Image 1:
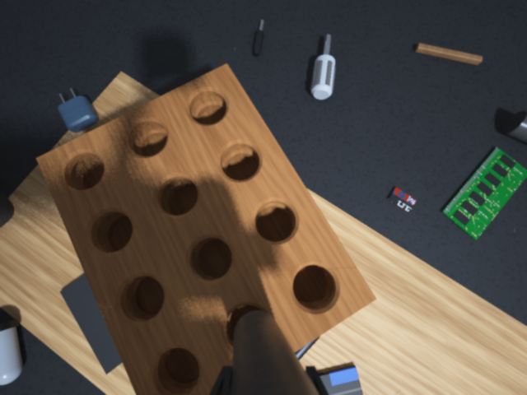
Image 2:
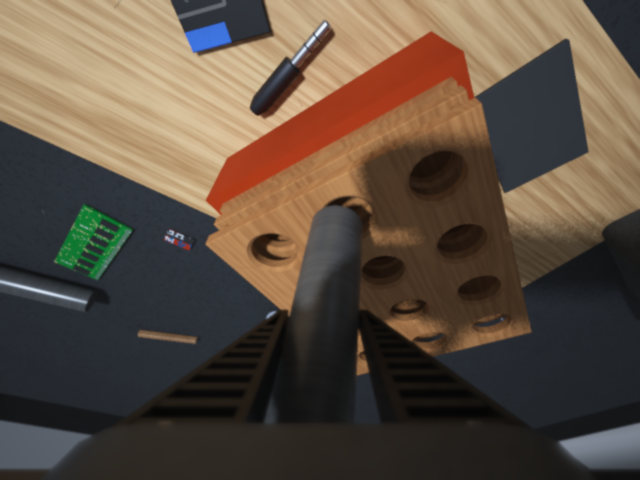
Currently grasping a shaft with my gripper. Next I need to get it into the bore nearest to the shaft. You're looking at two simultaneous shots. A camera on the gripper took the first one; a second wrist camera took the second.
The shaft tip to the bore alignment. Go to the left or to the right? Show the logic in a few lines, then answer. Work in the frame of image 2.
Tip at (336, 226), bore at (347, 220)
Gap along the axis ≈ 6.0 mm
Pushed straight in, it lands at (336, 219)
Its miss has a component of 11.2 px to the left
Scale that way ≈ 1.96 px/mm
Offset = 11.2 / 1.96 = 5.7 mm
=> Right
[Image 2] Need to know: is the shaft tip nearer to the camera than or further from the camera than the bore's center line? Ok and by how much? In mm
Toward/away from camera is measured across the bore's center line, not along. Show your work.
Image 2: tip at (336, 226), bore at (347, 220)
Image 1: tip at (256, 334), bore at (247, 329)
Let g be the gap along the axis, d the offset away from image 2's camera, and s the offset to the right in image 2
s ≈ -5.7 mm
In image 2 it looks 2.5 mm out along the axis: 0.62 g + 0.78 d + 0.02 s = 2.5
In image 1 it looks 1.1 mm out along the axis: 0.28 g - 0.9 d + 0.33 s = 1.1
Solving: g = 6.0 mm, d = -1.4 mm
=> Nearer, 1.4 mm
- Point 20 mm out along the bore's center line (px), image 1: (244, 341)
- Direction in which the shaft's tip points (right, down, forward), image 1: [-0.12, 0.21, 0.97]
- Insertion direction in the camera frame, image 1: [0.00, 0.20, 0.98]
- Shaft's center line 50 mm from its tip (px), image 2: (325, 312)
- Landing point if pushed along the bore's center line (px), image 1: (257, 331)
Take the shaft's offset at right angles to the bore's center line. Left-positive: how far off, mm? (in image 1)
-5.9 mm
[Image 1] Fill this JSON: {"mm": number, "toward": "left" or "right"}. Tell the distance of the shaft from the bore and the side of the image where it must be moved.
{"mm": 5.9, "toward": "left"}
